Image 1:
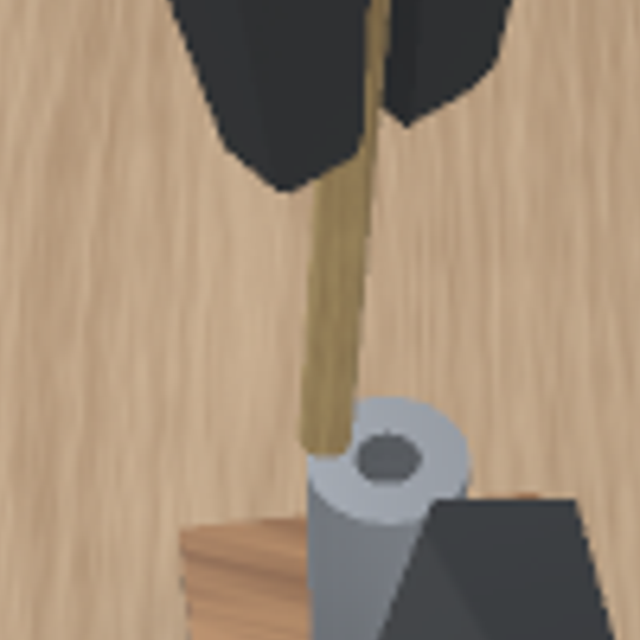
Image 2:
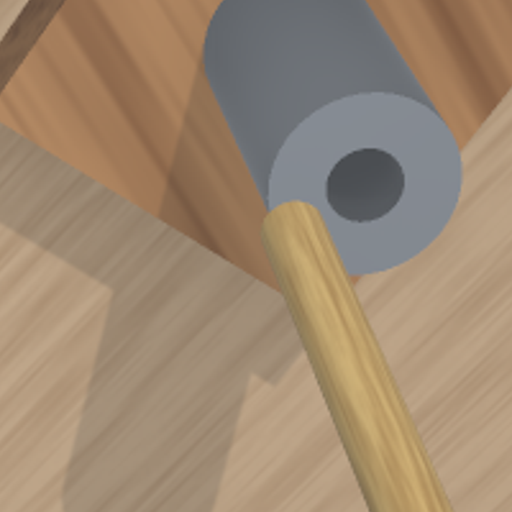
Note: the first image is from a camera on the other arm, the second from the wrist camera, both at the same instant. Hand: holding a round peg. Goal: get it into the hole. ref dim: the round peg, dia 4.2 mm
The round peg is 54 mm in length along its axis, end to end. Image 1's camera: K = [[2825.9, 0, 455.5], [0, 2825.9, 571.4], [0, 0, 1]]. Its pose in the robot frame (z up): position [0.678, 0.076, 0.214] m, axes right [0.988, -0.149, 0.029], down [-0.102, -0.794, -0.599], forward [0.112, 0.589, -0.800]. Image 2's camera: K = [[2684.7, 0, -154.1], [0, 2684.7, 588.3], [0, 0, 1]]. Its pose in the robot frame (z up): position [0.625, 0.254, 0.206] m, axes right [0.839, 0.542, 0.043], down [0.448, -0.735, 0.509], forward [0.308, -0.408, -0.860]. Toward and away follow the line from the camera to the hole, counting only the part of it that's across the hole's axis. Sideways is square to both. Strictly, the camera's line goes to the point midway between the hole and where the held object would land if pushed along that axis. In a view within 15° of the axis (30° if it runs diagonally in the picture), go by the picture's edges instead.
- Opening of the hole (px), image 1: (388, 458)
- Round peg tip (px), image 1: (325, 436)
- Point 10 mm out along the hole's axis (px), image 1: (389, 378)
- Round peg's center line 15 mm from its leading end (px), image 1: (334, 314)
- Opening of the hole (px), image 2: (365, 185)
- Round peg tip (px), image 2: (292, 230)
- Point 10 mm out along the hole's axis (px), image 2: (397, 244)
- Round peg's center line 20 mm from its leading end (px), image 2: (357, 383)
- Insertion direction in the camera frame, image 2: [-0.04, -0.51, 0.86]
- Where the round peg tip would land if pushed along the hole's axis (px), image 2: (271, 185)
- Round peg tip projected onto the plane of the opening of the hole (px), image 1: (325, 498)
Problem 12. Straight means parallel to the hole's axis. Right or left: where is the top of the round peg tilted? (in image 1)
right
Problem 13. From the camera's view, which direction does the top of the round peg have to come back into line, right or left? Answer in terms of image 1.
Left
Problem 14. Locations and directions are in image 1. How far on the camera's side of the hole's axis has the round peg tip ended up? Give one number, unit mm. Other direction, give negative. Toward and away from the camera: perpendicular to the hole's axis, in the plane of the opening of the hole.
4.1
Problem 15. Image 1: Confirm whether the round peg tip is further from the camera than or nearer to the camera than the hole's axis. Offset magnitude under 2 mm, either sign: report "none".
Nearer
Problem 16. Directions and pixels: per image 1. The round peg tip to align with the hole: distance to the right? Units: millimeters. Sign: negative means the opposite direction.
5.0
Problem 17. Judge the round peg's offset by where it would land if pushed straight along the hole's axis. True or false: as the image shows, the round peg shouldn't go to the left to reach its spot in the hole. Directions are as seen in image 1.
True
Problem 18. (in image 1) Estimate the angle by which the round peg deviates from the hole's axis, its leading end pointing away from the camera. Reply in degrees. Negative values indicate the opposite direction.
2
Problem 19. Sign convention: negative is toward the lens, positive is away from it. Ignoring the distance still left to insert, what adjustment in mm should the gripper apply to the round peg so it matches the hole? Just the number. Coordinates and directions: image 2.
3.3
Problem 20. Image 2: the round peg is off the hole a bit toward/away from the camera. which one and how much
toward, 3.3 mm
